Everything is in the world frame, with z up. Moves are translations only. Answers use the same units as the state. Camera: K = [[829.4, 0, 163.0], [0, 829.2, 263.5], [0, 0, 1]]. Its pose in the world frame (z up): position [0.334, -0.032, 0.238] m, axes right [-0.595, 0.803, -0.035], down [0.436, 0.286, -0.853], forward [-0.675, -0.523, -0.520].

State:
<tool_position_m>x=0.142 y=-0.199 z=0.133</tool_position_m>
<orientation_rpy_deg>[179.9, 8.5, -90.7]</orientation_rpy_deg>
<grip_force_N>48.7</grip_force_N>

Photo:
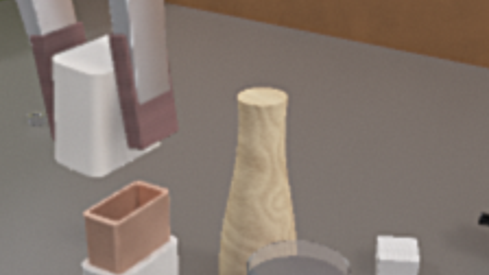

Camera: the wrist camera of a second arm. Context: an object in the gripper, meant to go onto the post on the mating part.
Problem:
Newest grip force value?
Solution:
48.7 N
